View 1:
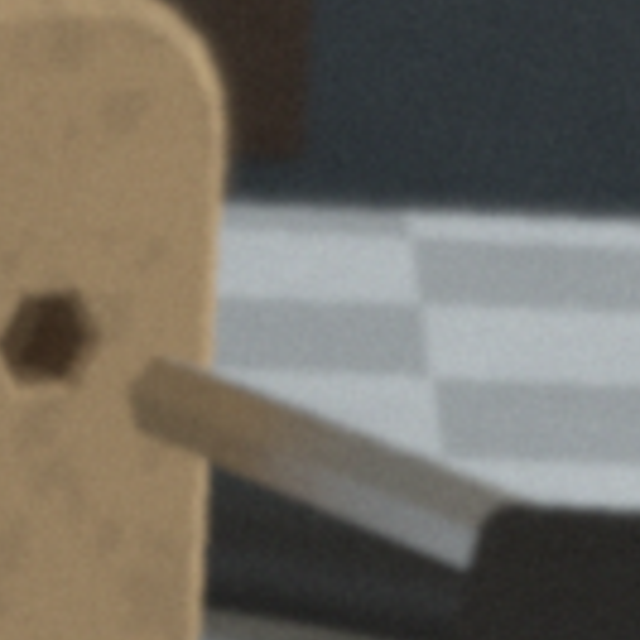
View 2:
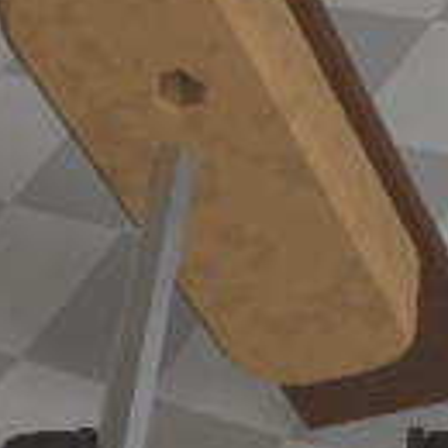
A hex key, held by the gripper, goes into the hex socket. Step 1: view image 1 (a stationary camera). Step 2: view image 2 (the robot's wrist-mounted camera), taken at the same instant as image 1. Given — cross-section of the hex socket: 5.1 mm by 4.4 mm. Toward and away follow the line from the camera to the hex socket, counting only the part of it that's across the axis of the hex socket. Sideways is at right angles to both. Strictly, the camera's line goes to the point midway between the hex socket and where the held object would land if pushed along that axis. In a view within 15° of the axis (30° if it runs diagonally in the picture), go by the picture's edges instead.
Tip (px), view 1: x=160, y=395
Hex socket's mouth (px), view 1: x=46, y=343
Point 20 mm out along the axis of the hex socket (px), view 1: x=260, y=448
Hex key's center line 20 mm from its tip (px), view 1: x=397, y=491
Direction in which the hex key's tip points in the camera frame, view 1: [-0.63, -0.17, 0.76]
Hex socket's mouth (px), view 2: x=178, y=93
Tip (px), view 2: x=174, y=156
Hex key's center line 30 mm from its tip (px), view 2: x=131, y=381
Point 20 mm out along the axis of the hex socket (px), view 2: x=150, y=233
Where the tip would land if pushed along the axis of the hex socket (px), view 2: x=187, y=93
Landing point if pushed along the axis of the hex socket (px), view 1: x=62, y=347
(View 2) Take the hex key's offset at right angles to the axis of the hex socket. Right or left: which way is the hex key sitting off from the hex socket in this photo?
right
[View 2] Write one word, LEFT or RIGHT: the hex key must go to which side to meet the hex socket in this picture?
LEFT
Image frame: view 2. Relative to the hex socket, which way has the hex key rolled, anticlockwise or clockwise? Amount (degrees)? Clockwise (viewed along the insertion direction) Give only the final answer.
Clockwise, 16.5°
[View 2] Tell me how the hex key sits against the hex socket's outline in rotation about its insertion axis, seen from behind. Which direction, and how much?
Clockwise, 16.5 degrees
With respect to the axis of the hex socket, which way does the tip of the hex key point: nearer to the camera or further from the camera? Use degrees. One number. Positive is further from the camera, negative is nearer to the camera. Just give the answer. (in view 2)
2.2
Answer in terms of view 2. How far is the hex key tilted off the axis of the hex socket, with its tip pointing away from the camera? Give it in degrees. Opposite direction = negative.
2.2
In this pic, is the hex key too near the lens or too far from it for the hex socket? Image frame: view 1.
Too far
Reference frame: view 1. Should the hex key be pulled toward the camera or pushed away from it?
pulled
